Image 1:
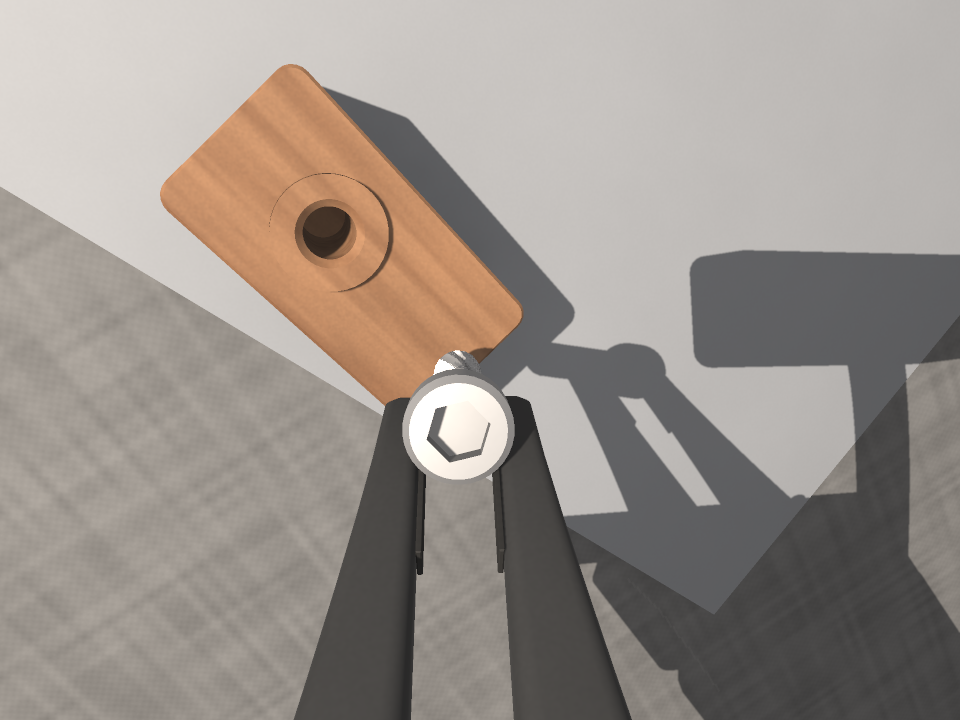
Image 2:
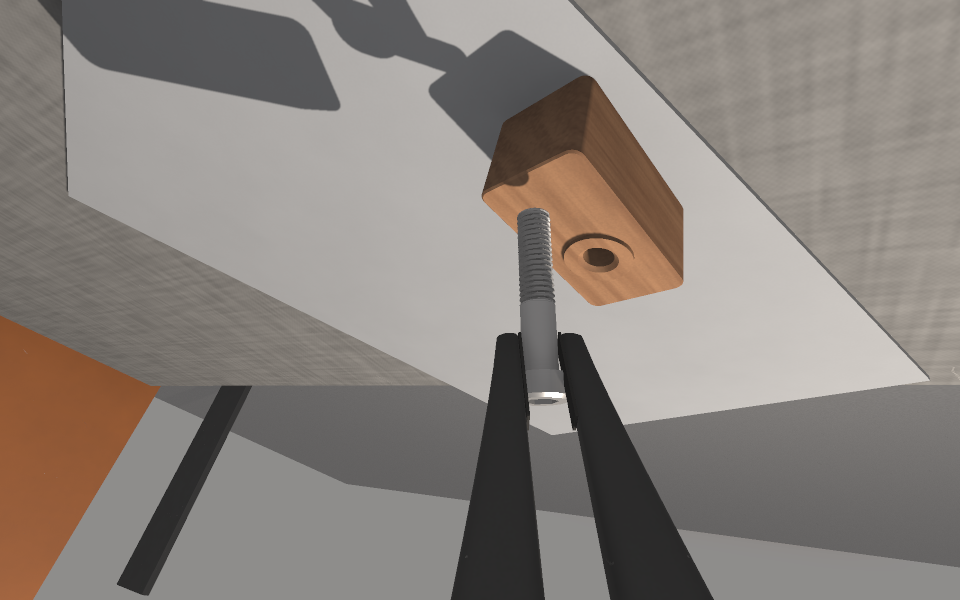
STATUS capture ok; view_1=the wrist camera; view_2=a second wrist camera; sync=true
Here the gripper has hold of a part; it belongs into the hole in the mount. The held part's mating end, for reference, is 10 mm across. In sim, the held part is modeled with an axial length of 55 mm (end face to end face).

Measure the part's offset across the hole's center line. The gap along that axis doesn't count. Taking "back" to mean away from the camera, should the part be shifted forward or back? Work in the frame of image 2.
back

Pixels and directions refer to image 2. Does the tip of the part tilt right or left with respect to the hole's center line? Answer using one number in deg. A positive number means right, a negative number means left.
-12

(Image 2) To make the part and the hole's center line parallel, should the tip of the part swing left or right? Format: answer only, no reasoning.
right

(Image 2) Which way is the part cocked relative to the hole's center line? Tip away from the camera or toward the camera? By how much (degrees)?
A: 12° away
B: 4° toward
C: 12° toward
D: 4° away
C

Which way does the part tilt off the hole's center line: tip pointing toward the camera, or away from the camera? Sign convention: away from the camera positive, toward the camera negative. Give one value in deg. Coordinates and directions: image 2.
-12
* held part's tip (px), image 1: (457, 372)
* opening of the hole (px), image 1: (330, 234)
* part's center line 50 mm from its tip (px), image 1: (458, 424)
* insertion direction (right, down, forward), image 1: [-0.25, -0.30, 0.92]
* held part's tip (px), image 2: (533, 215)
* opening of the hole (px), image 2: (598, 260)
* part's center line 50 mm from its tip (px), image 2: (541, 383)
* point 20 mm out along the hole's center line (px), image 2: (592, 308)
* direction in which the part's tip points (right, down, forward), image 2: [0.00, -0.93, 0.37]
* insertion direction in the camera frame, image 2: [0.21, -0.83, 0.52]
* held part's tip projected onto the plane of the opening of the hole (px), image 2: (538, 191)
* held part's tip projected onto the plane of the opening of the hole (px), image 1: (447, 358)
